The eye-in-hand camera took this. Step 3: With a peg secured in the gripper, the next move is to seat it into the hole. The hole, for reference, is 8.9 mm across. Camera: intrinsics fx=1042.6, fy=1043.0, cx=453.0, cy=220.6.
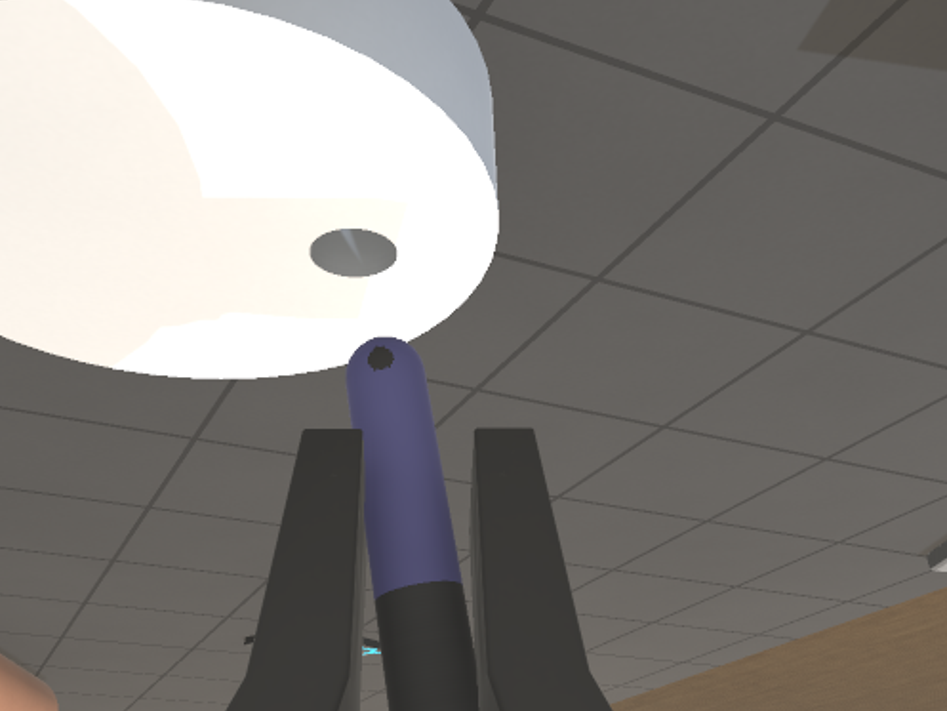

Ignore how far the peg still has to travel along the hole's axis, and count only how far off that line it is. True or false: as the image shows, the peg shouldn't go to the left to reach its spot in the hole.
False
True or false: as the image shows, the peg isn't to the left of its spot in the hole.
True
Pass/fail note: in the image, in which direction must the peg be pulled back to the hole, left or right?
Left
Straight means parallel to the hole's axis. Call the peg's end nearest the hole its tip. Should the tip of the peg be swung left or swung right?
It should be swung right.
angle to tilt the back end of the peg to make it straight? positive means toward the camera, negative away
+2°
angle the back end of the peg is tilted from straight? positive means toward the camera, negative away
-2°
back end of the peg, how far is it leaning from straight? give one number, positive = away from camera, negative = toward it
+2°
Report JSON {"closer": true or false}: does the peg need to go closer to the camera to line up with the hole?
{"closer": true}
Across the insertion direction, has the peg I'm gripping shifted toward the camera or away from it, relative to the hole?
It has shifted away from the camera.
